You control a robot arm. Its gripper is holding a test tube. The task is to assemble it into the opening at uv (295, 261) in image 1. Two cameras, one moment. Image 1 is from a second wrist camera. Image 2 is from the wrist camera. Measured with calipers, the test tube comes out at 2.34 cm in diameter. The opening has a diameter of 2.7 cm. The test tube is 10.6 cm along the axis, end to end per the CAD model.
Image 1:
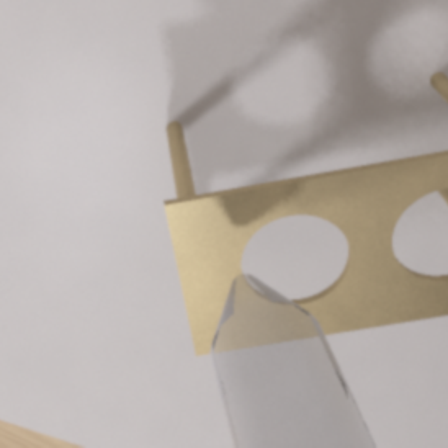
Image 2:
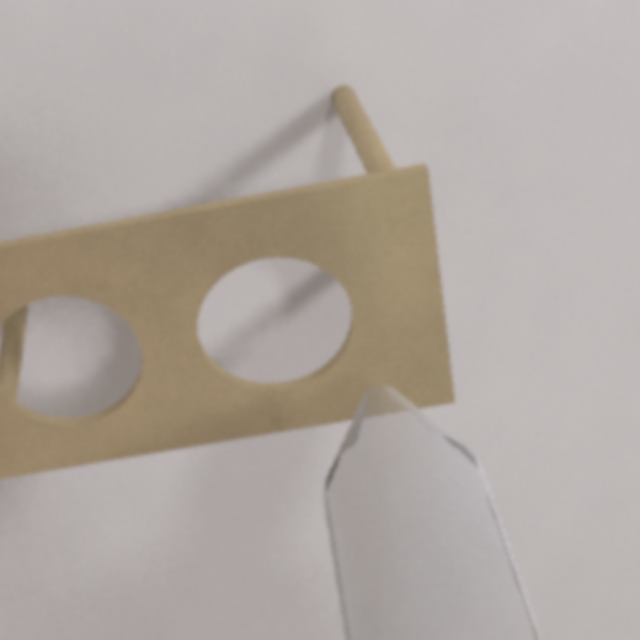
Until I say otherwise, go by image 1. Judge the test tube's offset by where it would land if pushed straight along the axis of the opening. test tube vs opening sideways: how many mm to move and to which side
13.2 mm, right
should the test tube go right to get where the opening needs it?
yes
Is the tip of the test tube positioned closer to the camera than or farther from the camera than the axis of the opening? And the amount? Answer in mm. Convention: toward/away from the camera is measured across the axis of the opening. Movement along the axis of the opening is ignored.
9.2 mm closer
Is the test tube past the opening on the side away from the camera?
No
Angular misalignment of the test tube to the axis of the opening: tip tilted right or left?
Left
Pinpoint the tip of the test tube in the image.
(244, 284)
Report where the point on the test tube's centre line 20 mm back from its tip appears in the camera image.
(266, 345)
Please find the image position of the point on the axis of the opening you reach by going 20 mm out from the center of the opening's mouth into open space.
(316, 316)
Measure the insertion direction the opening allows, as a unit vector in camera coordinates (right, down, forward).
[0.00, -0.38, 0.92]
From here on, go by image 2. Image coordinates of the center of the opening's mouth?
(275, 325)
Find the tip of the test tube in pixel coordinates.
(380, 399)
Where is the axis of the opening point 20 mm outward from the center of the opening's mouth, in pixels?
(292, 398)
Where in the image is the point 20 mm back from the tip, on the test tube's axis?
(403, 488)
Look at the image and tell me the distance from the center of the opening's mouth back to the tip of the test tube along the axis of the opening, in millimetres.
14.4
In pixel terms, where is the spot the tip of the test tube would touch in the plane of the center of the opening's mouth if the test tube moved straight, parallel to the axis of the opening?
(362, 347)
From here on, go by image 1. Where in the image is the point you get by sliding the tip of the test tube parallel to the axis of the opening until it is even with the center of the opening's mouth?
(234, 246)
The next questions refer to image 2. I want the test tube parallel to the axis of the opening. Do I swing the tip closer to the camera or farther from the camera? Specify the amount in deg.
0.3° farther
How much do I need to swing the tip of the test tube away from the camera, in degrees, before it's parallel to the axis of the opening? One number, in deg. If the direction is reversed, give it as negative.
0.3
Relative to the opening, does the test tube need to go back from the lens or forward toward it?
Forward toward the lens, 9.0 mm.
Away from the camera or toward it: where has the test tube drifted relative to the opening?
Away from it
